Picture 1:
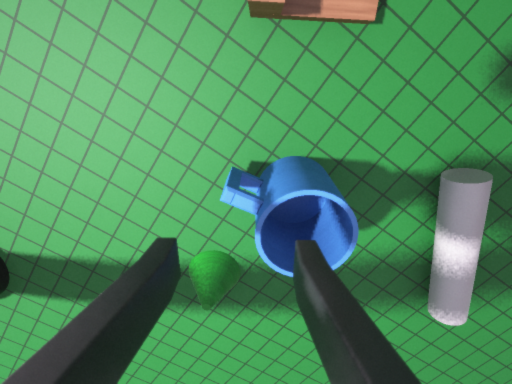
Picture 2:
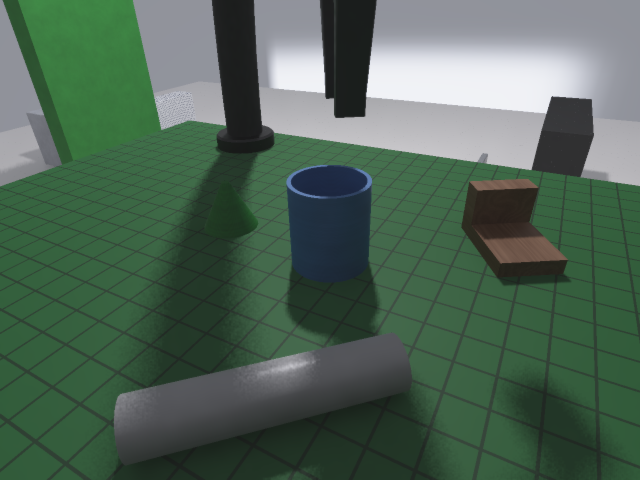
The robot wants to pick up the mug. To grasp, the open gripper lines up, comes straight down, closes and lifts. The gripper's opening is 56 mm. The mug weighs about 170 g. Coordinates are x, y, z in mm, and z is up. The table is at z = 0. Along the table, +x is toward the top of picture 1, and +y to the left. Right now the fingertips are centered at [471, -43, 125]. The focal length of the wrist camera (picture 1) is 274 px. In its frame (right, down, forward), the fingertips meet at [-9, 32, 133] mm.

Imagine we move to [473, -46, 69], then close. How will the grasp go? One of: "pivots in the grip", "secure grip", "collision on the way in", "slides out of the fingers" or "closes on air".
collision on the way in

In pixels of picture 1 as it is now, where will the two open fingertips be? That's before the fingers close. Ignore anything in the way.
[206, 202] and [289, 204]

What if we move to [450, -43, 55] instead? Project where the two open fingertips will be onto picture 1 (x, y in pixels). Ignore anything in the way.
[207, 223] and [281, 224]

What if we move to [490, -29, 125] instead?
[143, 222] and [265, 224]

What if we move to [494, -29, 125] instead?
[143, 215] and [266, 217]

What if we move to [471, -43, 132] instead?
[175, 266] and [295, 268]

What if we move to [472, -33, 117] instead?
[165, 245] and [274, 247]

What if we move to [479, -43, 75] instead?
[198, 199] and [285, 200]

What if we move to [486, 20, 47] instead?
[120, 174] and [197, 175]

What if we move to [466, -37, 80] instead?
[190, 221] and [277, 222]
